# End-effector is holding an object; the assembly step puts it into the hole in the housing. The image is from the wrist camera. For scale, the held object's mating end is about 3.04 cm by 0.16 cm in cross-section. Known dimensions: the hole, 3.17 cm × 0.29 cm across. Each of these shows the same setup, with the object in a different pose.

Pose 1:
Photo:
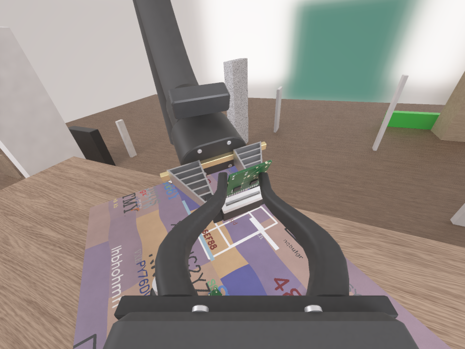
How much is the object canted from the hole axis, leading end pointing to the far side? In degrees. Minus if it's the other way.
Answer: 0
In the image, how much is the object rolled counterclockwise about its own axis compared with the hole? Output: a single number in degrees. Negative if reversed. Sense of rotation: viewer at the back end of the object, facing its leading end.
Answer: 3
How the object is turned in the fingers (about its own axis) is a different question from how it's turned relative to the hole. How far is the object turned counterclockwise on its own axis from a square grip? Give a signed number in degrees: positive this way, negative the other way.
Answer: 26
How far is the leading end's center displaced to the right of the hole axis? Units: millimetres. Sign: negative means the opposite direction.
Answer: -2.9
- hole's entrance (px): (243, 197)
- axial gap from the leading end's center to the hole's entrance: 11.6 mm

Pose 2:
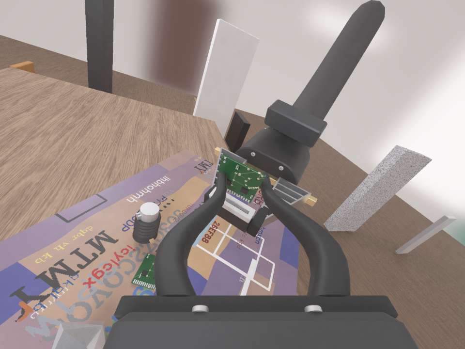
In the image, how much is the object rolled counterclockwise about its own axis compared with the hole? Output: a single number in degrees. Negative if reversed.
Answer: 6
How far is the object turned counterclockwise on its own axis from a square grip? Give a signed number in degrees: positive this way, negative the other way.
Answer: -26
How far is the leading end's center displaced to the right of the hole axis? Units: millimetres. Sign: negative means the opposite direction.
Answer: 0.1
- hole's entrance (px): (231, 202)
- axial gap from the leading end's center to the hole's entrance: 8.0 mm
